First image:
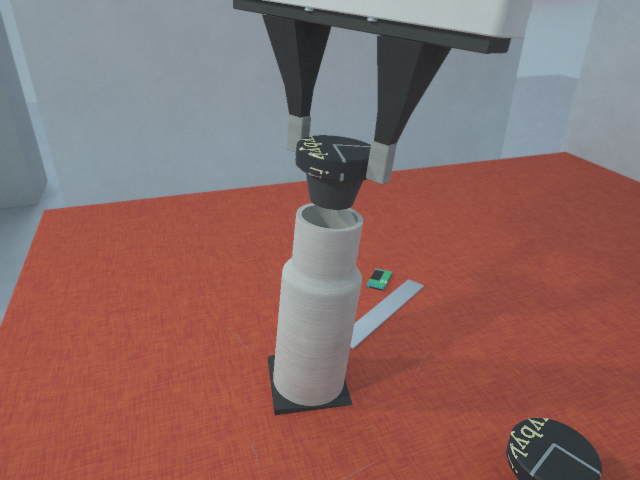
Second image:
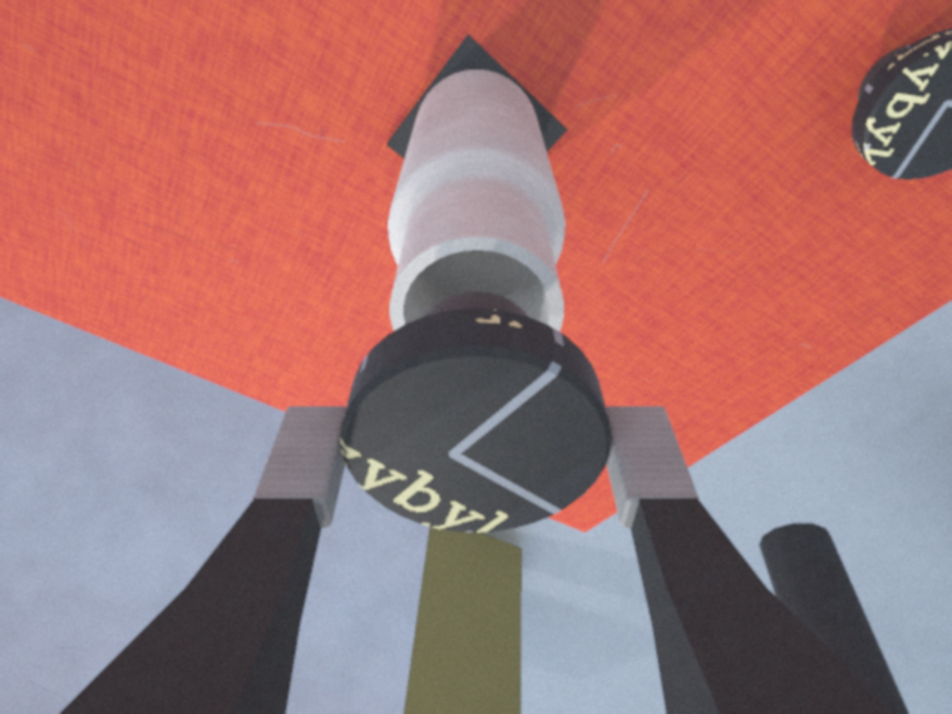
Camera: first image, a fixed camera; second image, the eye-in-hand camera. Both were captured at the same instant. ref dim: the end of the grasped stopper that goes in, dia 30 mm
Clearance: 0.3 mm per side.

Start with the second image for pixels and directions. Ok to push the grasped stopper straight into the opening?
Yes. It's lined up and straight, so slide it straight in.
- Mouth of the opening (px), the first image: (329, 216)
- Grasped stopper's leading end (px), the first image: (331, 200)
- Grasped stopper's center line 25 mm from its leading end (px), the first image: (337, 155)
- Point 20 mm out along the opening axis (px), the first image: (334, 181)
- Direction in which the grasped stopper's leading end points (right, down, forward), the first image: [-0.11, 0.88, 0.47]
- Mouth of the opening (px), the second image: (476, 316)
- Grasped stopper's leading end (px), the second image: (476, 342)
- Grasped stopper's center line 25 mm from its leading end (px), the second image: (476, 436)
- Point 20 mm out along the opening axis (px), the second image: (477, 379)
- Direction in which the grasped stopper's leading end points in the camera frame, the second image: [0.00, -0.63, 0.78]
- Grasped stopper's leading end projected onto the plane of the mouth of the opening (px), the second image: (476, 316)
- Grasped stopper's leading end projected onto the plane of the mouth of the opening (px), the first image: (329, 216)
